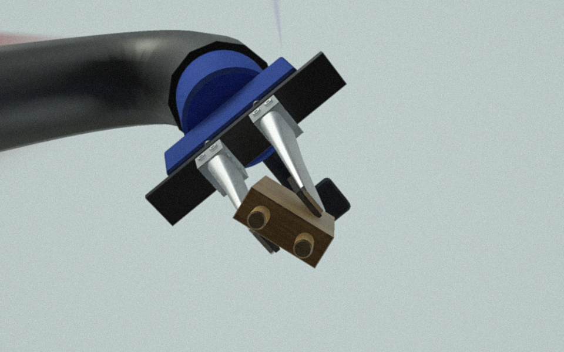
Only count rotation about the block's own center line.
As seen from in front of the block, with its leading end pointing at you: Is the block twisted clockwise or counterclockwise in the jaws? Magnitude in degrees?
Counterclockwise, 19°
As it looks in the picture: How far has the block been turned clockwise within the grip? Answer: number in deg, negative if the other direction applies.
-19
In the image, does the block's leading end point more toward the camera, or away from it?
Toward
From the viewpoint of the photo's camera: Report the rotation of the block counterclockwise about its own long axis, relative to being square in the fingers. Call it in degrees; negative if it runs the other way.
19
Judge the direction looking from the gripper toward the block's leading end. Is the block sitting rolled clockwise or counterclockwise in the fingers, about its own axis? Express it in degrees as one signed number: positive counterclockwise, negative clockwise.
-19
